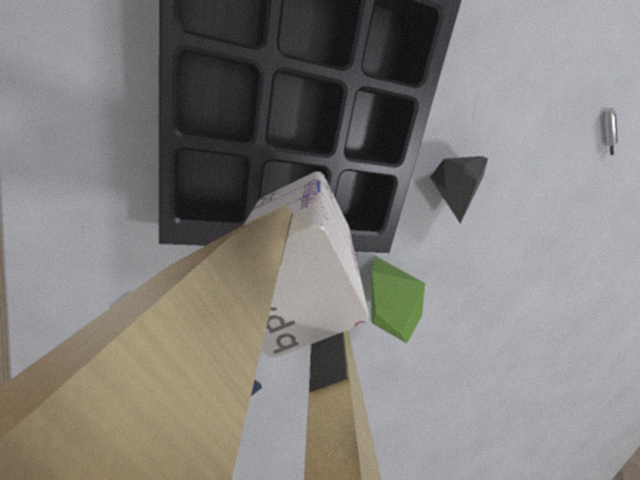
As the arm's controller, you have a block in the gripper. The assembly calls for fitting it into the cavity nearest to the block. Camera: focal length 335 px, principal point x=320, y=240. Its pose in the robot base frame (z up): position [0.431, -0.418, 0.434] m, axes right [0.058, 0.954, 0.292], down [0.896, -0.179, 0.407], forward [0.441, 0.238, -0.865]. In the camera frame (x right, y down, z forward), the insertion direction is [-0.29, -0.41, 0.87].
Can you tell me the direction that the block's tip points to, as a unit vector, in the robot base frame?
[0.07, 0.29, -0.96]

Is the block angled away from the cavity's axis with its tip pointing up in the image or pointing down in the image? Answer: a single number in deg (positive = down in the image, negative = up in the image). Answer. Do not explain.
3

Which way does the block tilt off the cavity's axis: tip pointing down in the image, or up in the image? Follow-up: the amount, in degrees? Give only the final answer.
3° down

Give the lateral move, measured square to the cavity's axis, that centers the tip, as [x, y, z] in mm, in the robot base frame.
[-1.0, 1.9, 0.0]

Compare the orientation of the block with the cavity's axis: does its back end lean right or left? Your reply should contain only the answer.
left

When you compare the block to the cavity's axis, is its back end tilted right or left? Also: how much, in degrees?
17° left

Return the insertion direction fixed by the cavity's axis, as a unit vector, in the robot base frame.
[0.00, 0.00, -1.00]

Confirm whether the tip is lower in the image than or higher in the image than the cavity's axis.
lower

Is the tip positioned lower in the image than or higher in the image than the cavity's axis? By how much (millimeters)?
1 mm lower

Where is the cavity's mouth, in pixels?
x=293, y=197

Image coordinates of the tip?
x=304, y=216

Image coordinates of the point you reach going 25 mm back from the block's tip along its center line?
x=302, y=232

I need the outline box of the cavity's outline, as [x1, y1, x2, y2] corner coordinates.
[257, 160, 330, 229]

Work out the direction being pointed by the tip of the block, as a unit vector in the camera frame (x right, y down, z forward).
[0.00, -0.38, 0.92]

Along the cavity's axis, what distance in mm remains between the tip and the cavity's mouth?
34 mm

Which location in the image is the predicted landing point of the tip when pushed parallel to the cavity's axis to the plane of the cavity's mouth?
x=291, y=199

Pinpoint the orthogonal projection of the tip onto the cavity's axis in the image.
x=307, y=214

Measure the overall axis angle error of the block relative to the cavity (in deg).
17
